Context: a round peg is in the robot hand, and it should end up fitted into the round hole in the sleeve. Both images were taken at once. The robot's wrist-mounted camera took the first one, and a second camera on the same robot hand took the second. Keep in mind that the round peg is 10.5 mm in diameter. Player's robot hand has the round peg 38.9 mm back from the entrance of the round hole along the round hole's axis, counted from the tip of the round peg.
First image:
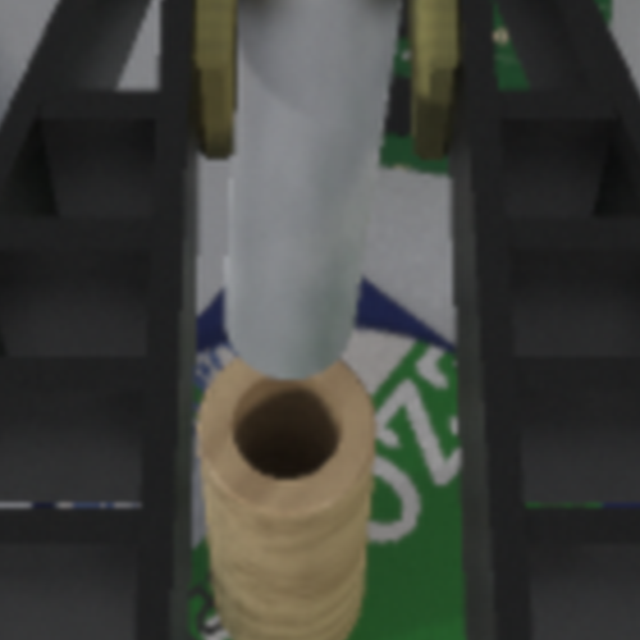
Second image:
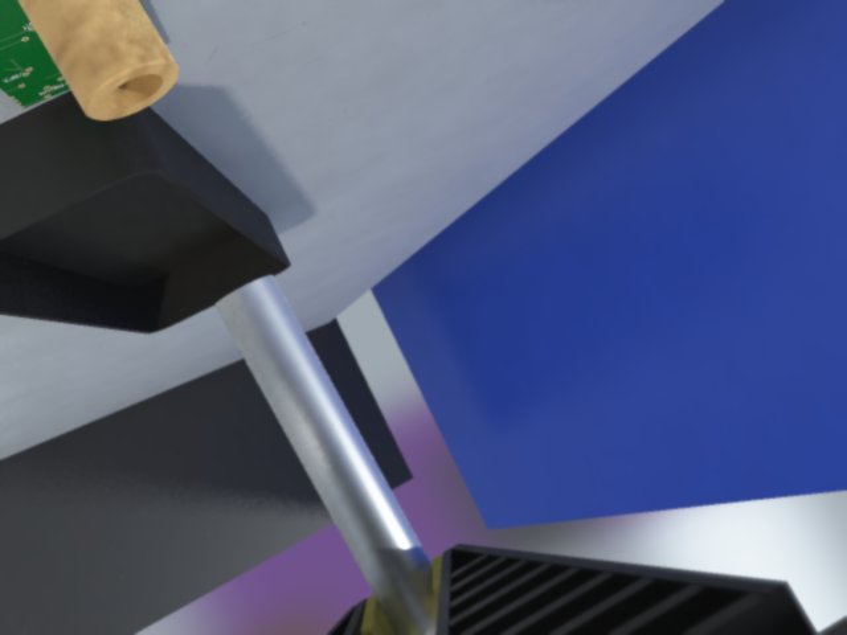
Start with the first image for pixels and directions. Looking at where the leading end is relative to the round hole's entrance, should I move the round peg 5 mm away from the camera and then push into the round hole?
No. Tilt the round peg's tail end 2° left, pivoting on its leading end. Then make that move, and slide it straight in.
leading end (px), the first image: (289, 318)
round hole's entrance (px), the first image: (287, 425)
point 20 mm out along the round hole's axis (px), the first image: (286, 349)
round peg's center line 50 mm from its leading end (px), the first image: (316, 19)
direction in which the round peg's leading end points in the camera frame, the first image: [-0.04, 0.56, 0.83]
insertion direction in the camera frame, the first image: [0.00, 0.56, 0.83]
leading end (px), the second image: (244, 290)
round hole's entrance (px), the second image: (133, 92)
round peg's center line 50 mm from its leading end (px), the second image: (391, 558)
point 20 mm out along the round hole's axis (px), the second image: (194, 194)
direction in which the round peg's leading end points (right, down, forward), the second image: [-0.48, -0.88, 0.00]
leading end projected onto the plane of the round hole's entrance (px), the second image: (122, 86)
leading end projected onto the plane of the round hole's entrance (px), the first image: (290, 472)
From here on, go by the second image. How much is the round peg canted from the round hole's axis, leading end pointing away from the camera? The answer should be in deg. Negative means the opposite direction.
0
